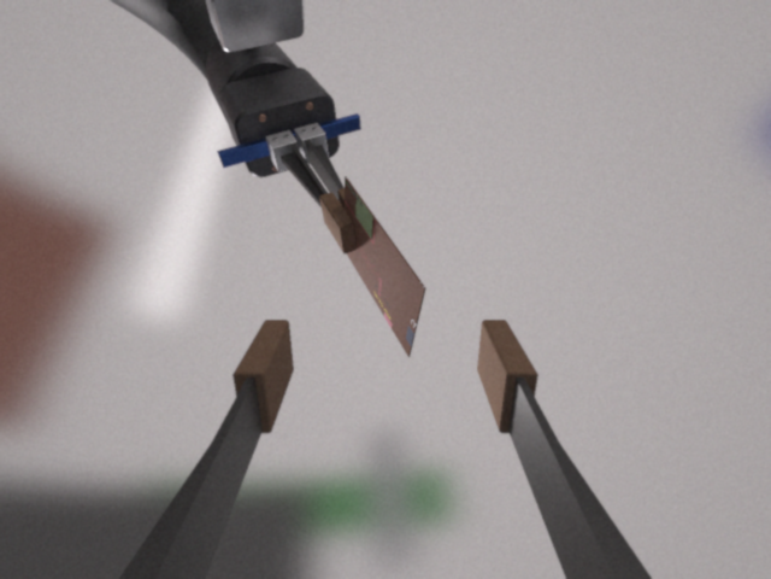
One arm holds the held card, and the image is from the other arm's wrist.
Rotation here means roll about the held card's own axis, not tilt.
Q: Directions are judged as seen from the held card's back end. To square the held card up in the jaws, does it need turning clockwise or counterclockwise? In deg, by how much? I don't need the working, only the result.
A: clockwise, 6°

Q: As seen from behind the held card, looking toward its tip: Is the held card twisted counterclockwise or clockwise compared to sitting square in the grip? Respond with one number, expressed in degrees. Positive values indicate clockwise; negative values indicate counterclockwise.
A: -6

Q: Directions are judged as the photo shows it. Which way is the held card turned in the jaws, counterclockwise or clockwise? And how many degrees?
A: clockwise, 6°

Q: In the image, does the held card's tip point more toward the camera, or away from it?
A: toward
